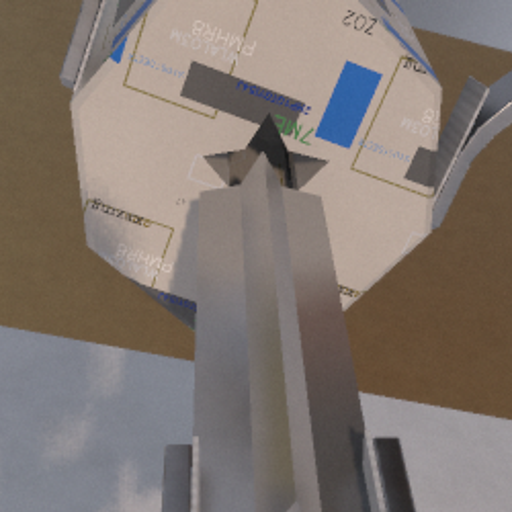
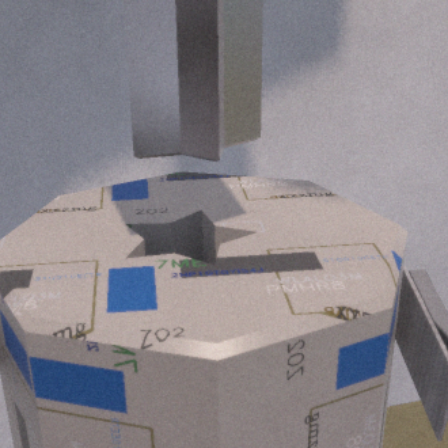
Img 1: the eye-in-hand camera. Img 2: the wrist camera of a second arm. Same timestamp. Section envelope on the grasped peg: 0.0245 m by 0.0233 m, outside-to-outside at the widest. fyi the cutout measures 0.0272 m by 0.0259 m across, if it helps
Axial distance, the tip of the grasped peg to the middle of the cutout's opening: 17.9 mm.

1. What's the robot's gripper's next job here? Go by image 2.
Shift the grasped peg 1.7 mm to the left. Then slide it straight in.
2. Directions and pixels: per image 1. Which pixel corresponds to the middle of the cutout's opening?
(264, 178)
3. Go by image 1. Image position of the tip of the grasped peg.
(259, 211)
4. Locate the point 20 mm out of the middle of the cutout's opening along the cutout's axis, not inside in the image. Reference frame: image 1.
(268, 216)
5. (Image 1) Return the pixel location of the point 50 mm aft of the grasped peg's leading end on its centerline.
(268, 331)
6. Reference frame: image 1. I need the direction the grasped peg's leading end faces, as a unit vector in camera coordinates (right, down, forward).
[-0.01, -0.60, 0.80]
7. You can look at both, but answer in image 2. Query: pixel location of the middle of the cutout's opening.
(184, 236)
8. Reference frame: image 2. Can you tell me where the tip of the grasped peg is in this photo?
(190, 144)
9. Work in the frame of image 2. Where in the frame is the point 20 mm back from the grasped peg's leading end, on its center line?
(187, 27)
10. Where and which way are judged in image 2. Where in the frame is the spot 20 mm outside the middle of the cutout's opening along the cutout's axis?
(180, 133)
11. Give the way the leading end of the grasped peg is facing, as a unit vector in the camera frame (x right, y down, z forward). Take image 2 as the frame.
[0.04, 0.87, 0.50]
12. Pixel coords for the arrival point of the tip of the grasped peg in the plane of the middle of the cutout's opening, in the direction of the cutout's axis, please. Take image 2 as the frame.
(193, 235)
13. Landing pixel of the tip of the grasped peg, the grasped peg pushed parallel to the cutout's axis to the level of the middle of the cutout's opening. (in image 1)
(256, 177)
